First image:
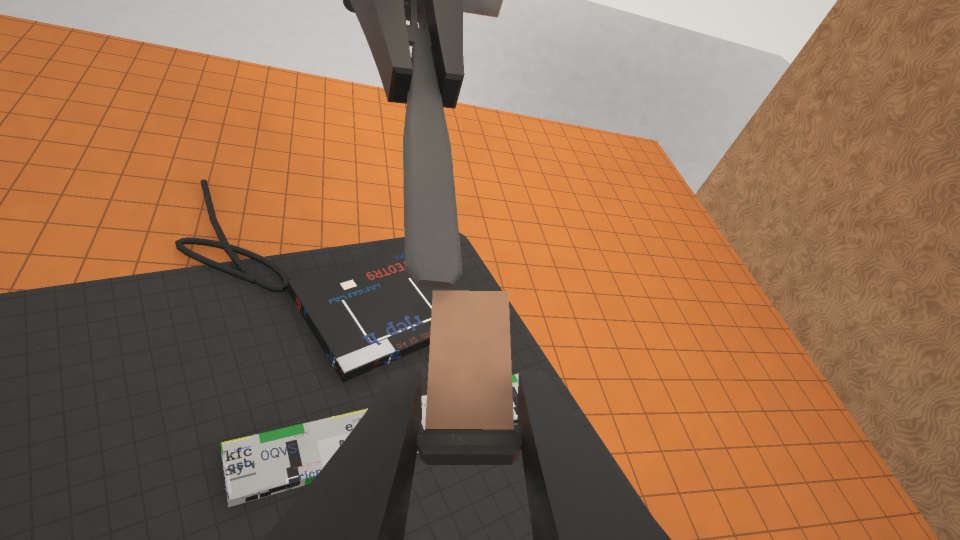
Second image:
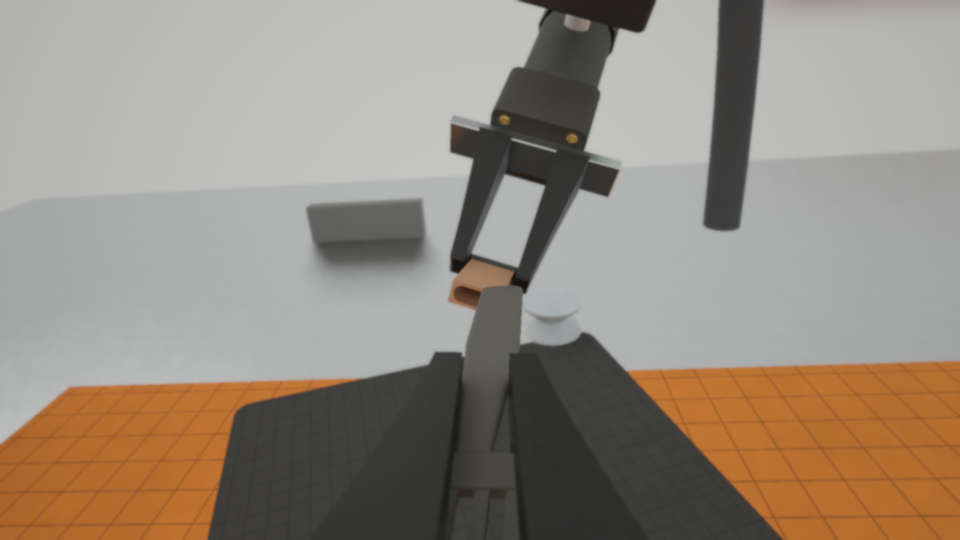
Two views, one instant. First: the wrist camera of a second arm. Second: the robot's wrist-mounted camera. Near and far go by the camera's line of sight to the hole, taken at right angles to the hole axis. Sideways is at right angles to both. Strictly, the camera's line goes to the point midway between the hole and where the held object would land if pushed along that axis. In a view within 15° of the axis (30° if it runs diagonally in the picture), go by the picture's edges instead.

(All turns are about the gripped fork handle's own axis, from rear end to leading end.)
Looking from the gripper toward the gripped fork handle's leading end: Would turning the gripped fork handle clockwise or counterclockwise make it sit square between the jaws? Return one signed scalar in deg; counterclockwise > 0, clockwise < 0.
-4.3
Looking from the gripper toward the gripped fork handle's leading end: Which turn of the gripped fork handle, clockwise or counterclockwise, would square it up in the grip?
Clockwise
